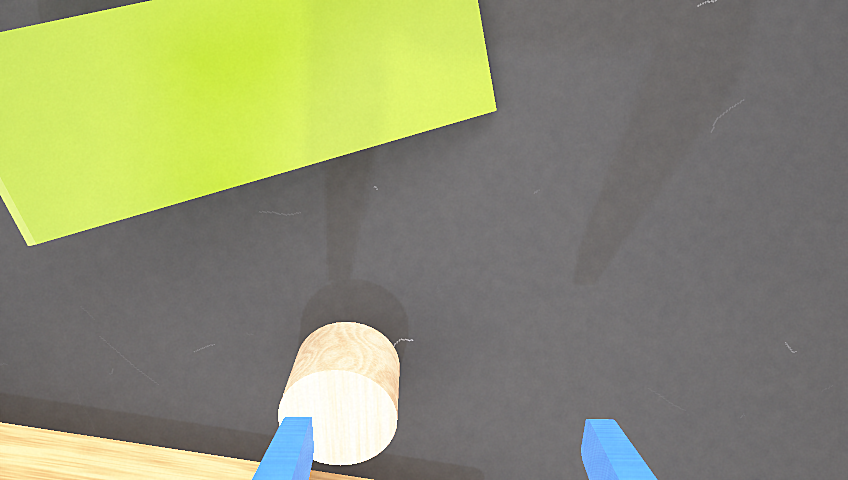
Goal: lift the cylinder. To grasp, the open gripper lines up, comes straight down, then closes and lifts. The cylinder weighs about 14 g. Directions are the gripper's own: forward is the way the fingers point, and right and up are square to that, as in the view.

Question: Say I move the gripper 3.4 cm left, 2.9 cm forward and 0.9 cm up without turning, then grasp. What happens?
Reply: It slips out as the fingers close.

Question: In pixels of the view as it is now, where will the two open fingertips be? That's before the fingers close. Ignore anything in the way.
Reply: (211, 337) and (444, 339)
